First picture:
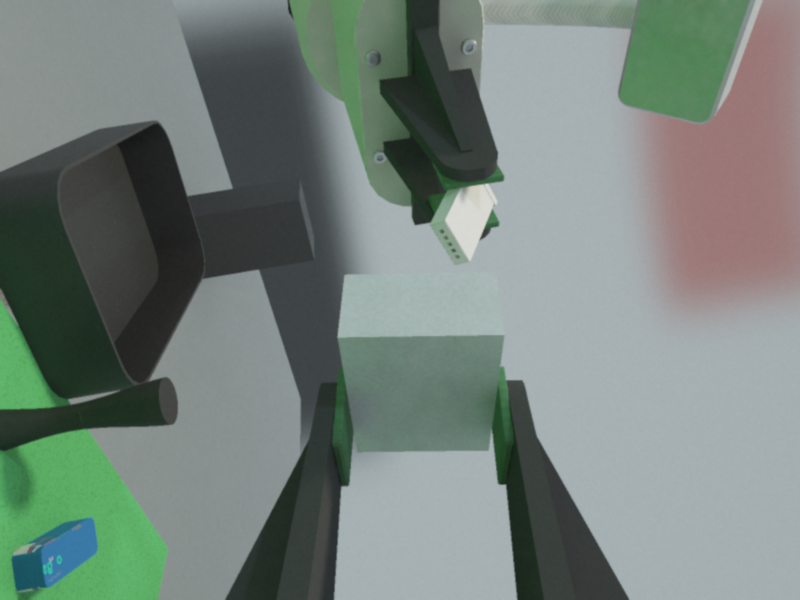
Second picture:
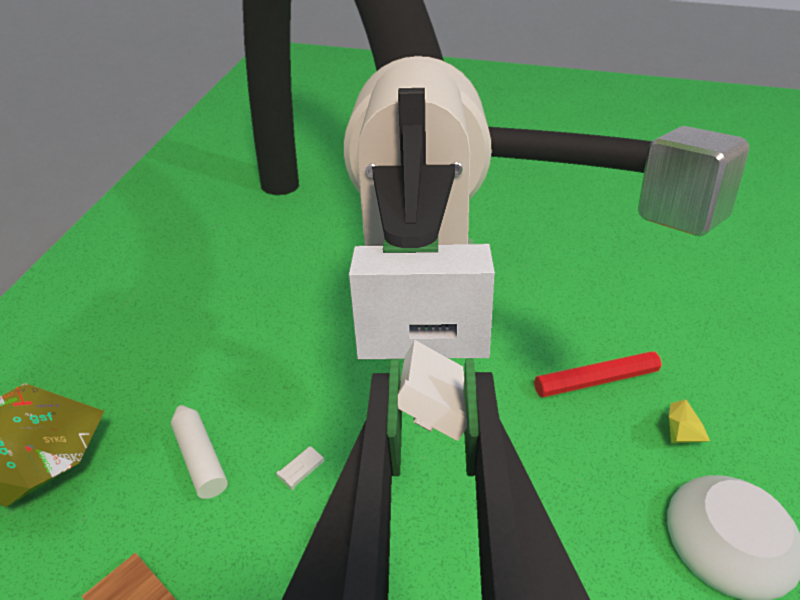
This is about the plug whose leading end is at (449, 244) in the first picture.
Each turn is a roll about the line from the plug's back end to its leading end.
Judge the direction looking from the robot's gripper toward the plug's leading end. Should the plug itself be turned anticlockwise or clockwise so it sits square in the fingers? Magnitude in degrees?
31° anticlockwise
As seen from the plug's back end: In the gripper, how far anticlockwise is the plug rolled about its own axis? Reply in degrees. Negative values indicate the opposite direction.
-31
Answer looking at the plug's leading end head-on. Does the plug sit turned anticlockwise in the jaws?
yes
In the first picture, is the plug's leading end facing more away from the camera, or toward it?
toward
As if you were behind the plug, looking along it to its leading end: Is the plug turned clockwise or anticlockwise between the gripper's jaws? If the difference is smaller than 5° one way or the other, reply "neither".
clockwise
